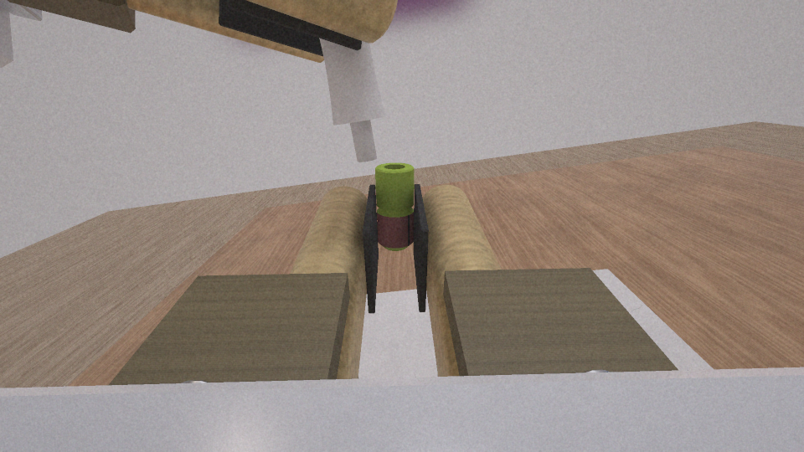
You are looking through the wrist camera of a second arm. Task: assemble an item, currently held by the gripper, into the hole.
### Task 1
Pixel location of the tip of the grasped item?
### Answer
(367, 160)

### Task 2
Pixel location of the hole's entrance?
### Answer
(394, 166)

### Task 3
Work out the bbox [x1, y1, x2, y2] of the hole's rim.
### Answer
[383, 164, 405, 169]

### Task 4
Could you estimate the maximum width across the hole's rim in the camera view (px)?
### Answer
21 px

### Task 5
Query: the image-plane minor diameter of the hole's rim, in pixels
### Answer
5 px

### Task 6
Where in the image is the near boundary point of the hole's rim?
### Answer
(394, 169)

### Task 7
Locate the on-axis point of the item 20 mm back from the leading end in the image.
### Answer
(351, 75)

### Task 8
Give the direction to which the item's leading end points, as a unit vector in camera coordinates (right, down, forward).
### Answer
[0.15, 0.93, 0.34]

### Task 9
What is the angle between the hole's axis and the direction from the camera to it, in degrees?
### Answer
76.7°

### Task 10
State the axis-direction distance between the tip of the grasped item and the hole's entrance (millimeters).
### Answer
2.9 mm

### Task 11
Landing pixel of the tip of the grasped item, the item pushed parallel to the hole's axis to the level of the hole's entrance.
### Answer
(367, 171)

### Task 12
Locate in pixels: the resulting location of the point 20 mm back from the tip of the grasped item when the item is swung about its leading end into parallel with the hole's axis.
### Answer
(363, 74)

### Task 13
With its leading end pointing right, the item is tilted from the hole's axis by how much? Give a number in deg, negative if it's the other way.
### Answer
8.0

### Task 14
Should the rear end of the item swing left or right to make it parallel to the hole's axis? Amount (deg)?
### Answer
Right, 8.0°

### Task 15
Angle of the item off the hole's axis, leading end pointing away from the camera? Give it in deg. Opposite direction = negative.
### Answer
-3.8

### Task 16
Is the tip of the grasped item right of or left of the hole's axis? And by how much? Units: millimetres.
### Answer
Left, 7.1 mm

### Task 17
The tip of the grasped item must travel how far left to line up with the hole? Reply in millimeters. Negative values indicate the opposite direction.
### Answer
-7.1

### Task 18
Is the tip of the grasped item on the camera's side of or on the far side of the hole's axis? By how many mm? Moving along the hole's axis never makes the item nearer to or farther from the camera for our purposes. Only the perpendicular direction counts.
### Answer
Camera's side, 4.3 mm

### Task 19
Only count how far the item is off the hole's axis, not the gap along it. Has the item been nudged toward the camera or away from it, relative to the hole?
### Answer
Toward it
